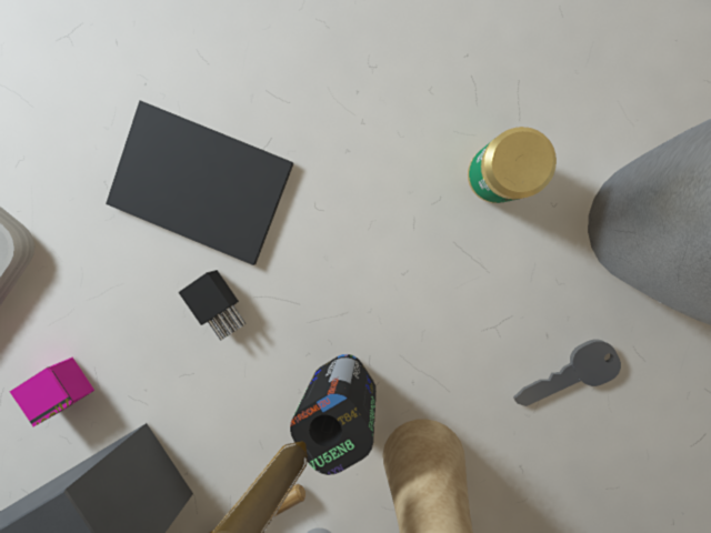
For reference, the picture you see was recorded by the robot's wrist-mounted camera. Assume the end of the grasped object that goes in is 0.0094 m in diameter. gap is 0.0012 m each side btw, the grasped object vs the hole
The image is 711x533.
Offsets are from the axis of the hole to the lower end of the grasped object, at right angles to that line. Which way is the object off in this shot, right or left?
It's off to the left.
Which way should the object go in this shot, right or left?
It should go right.
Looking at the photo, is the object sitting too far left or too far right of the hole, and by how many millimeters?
Too far left, 5.8 mm
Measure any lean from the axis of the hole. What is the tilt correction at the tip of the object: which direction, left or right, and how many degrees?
Left, 9°
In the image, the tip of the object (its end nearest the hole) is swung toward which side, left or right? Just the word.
right
